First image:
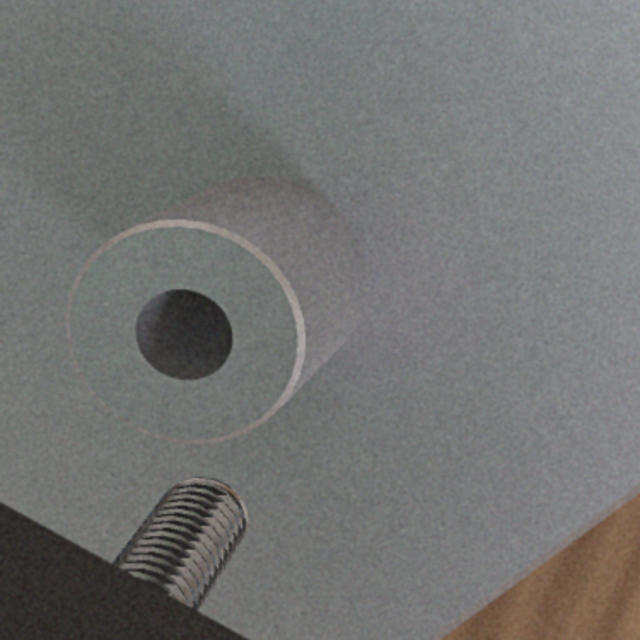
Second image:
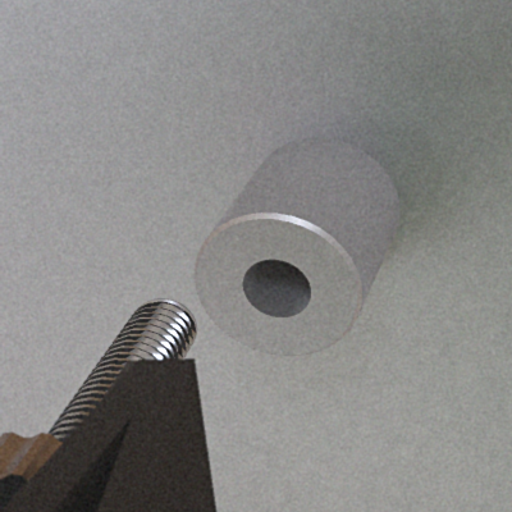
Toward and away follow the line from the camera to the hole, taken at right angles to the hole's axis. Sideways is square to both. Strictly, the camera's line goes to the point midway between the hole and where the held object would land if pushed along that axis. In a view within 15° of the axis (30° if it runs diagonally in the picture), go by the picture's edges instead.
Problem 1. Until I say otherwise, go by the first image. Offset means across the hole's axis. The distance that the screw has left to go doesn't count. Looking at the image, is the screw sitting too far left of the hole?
No
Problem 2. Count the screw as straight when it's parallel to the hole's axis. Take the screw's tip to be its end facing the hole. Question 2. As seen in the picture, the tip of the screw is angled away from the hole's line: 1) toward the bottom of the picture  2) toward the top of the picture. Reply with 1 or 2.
2
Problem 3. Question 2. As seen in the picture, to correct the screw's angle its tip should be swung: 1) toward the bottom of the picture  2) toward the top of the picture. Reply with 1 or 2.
1
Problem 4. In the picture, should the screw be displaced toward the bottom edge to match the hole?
No
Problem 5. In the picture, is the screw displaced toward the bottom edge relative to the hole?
Yes
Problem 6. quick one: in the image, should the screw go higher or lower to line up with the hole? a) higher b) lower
a
